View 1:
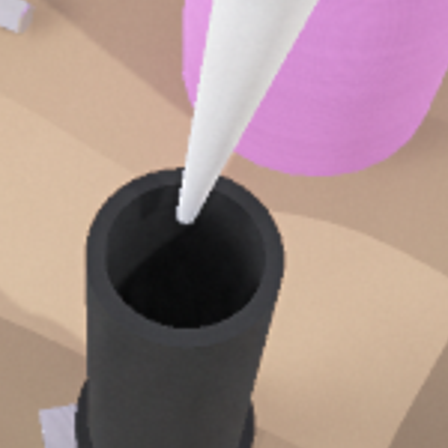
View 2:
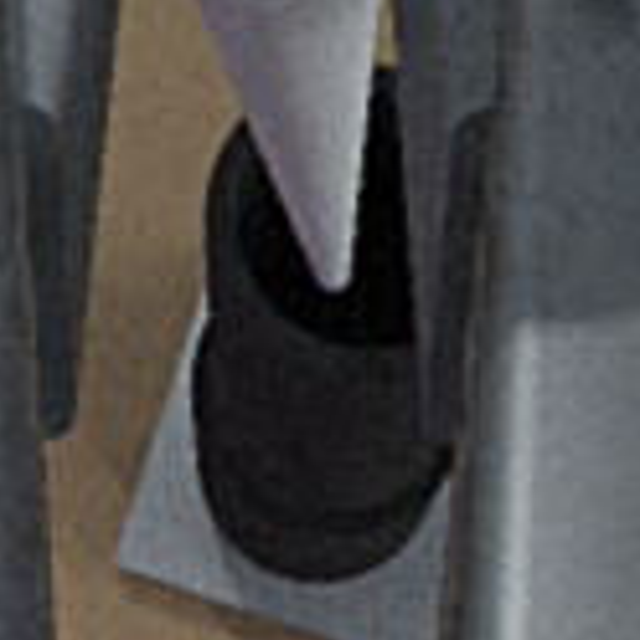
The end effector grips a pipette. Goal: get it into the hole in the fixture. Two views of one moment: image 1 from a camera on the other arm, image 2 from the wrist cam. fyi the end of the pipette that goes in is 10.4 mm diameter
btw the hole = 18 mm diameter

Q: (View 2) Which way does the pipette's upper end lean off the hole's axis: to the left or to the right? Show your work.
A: Lower end at (332, 274)
30 mm back along its center line: (304, 93)
If it were straight, that would be at (358, 123)
The difference has a component of 58.9 px to the left
At about 18.66 px/mm, that's 58.9 / 18.66 = 3.2 mm
Its upper end leans asin(3.2 / 30) = 6° that way, so its lower end points to the right
Answer: left
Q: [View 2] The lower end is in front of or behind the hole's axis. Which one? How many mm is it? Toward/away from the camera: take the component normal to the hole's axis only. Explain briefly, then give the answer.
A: View 2: lower end at (332, 274), hole at (367, 215)
View 1: lower end at (186, 215), hole at (185, 253)
Let g be the gap along the axis, d the offset away from view 2's camera, and s the offset to the right in view 2
s ≈ -1.5 mm
In view 2 it looks -4.2 mm out along the axis: 0.3 g + 0.96 d + 0.02 s = -4.2
In view 1 it looks 4.3 mm out along the axis: 0.46 g - 0.81 d - 0.36 s = 4.3
Solving: g = 0.3 mm, d = -4.4 mm
Answer: 4.4 mm in front
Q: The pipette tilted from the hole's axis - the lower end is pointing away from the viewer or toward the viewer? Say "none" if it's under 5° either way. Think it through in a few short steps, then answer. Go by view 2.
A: Lower end at (332, 274)
30 mm back along its center line: (304, 93)
If it were straight, that would be at (358, 123)
The difference has a component of 20.4 px away from the viewer
At about 17.67 px/mm, that's 20.4 / 17.67 = 1.2 mm
Its upper end leans asin(1.2 / 30) = 2° that way, so its lower end points toward the viewer
Answer: none
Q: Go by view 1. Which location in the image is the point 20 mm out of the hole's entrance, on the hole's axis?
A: (196, 161)
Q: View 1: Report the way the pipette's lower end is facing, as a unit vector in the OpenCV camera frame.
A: [-0.14, 0.53, 0.84]
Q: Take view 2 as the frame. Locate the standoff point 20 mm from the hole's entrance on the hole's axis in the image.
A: (387, 116)
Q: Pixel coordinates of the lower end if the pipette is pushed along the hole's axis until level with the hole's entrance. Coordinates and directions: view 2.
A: (332, 275)
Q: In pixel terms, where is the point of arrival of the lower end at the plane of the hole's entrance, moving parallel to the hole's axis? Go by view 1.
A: (185, 216)
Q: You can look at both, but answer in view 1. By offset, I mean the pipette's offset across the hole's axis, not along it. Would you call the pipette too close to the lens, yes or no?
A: No
